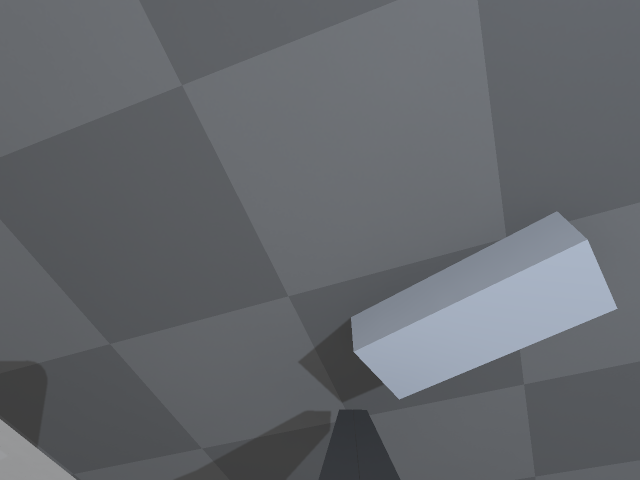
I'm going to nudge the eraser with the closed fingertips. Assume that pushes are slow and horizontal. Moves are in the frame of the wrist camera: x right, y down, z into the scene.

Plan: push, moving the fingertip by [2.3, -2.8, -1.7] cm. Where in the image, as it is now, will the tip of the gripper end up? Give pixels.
[442, 344]

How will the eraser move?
It slides along with almost no turn.
